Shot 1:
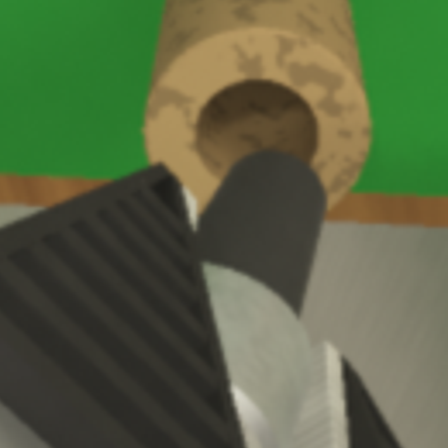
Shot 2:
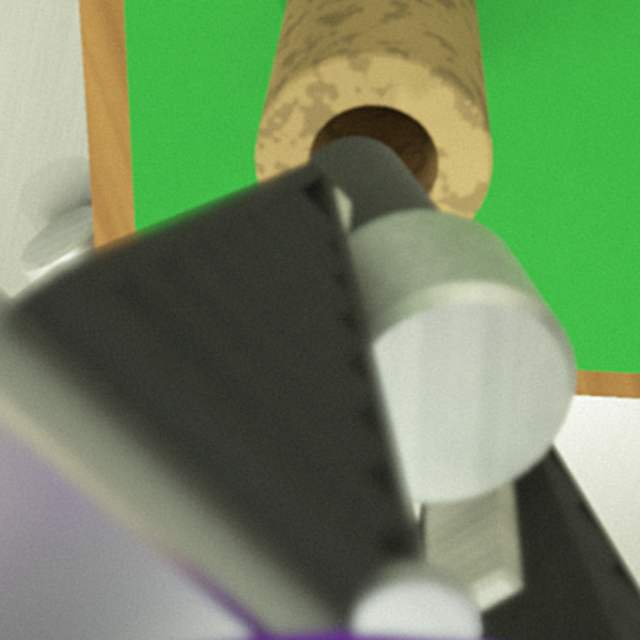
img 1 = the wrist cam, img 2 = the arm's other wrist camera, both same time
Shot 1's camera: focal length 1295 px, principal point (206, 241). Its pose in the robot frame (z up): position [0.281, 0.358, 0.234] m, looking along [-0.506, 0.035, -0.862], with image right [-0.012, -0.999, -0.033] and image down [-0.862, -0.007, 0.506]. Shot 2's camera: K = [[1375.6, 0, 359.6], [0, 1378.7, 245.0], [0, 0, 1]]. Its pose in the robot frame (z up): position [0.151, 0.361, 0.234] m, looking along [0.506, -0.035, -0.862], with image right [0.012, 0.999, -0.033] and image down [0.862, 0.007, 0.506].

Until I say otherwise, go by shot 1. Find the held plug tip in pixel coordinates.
(274, 196)

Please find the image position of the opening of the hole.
(256, 136)

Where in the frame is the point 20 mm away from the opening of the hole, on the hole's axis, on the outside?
(256, 225)

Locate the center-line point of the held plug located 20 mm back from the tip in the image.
(226, 308)

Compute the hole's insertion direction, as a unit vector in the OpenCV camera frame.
[0.03, -0.51, 0.86]

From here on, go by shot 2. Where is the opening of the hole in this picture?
(373, 164)

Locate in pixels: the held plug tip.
(351, 189)

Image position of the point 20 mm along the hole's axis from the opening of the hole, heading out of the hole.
(368, 261)

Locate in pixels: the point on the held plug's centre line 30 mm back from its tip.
(424, 337)

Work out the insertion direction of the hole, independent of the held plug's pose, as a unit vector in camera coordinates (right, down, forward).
[0.03, -0.51, 0.86]

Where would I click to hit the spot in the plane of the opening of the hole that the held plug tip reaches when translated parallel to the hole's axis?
(355, 145)

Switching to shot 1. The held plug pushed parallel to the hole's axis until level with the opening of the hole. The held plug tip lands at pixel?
(273, 154)

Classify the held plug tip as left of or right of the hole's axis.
Right

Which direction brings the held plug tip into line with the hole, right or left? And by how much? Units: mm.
Left, 2 mm

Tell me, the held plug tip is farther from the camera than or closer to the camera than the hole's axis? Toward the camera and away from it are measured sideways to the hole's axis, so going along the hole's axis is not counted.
Farther

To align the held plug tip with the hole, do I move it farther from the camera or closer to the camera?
Closer

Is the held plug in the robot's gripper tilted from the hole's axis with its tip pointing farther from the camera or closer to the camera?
Closer

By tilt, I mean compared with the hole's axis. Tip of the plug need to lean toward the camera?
No

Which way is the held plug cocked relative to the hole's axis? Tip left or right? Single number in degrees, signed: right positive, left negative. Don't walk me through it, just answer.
+14

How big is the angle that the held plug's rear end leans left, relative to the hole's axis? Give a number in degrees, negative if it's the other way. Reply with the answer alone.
+14

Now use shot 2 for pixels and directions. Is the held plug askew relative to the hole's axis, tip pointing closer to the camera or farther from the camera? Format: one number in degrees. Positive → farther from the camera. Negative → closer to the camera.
+5
